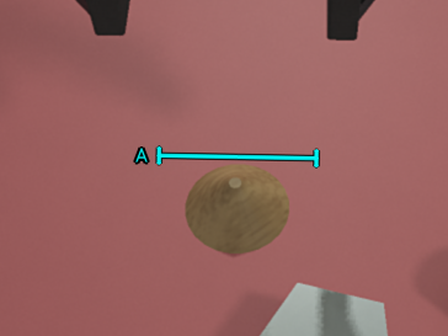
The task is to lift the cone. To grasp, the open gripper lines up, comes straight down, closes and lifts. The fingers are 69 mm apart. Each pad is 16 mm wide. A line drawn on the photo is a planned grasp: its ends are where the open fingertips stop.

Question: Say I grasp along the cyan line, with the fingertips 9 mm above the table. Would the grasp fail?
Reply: Yes.
